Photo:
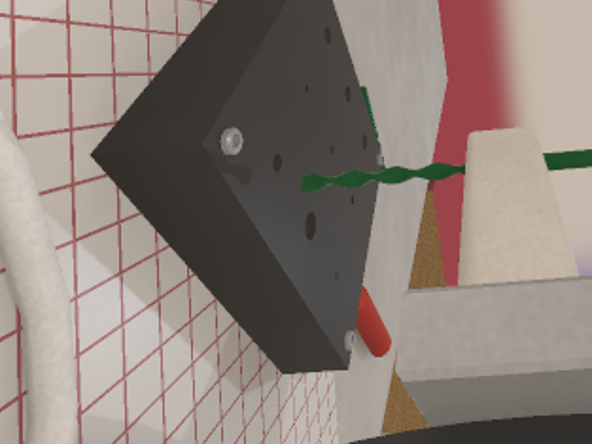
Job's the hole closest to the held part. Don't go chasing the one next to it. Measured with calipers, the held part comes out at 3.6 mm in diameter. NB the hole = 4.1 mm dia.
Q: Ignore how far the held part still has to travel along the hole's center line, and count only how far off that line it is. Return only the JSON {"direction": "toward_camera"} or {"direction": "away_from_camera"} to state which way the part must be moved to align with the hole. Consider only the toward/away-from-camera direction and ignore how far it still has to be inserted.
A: {"direction": "away_from_camera"}

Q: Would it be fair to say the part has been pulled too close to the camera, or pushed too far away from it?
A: pulled

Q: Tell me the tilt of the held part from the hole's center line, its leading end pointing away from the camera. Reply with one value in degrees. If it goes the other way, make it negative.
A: 0

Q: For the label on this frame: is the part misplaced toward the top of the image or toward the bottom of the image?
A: Bottom

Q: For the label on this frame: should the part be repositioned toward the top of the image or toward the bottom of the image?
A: Top

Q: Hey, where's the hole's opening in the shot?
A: (277,162)

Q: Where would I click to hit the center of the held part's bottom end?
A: (303,183)

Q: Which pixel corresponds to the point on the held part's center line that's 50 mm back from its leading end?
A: (536,162)

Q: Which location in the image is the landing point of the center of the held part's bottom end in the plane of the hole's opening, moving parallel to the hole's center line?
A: (269,186)

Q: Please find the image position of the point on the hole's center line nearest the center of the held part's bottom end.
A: (309,159)

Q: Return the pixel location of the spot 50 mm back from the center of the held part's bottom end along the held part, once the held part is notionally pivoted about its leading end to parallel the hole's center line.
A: (536,162)

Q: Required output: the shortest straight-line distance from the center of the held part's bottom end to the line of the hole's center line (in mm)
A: 5.8 mm
